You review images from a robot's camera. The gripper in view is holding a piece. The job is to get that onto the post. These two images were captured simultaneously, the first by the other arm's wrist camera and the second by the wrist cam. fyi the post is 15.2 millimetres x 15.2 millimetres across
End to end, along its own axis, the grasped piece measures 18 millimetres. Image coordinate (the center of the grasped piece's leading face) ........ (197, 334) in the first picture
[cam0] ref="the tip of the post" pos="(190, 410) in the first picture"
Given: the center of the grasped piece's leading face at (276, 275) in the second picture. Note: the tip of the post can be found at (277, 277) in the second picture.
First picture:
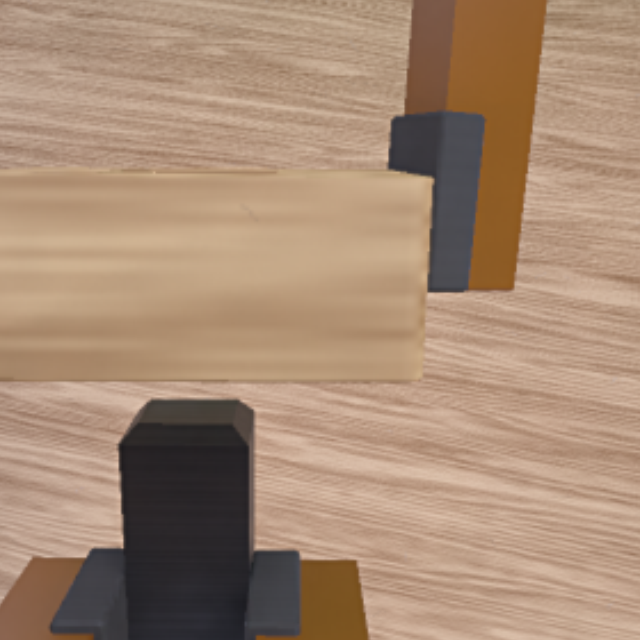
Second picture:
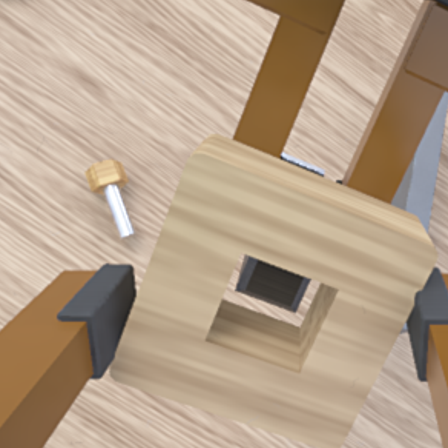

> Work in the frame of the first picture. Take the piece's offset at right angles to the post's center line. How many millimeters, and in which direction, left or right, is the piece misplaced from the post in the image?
1.1 mm, right
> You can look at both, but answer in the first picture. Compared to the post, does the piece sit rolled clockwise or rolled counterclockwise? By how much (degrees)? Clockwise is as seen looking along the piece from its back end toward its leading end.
0°
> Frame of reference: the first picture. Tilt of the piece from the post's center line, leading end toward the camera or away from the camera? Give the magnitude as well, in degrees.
0°
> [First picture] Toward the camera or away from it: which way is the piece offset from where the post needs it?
Toward
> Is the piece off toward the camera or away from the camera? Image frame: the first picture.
toward the camera
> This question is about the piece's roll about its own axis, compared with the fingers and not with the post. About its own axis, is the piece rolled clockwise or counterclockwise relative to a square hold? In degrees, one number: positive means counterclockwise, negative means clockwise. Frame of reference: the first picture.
-23
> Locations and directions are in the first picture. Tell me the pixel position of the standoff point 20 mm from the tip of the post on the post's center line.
(185, 245)
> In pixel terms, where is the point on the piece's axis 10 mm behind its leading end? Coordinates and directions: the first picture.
(194, 244)
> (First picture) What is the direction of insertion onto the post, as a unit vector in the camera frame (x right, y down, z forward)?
[-0.01, 0.95, 0.32]
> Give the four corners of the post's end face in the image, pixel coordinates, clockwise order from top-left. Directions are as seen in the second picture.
(263, 247), (309, 265), (290, 307), (245, 290)
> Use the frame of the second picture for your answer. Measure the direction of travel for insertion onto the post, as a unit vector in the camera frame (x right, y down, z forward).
[-0.05, -0.30, 0.95]
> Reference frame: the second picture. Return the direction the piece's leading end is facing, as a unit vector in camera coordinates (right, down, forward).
[-0.06, -0.30, 0.95]
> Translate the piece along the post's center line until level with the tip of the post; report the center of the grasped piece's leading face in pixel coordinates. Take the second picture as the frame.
(278, 256)
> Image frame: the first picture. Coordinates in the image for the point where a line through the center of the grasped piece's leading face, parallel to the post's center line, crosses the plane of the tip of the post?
(199, 422)
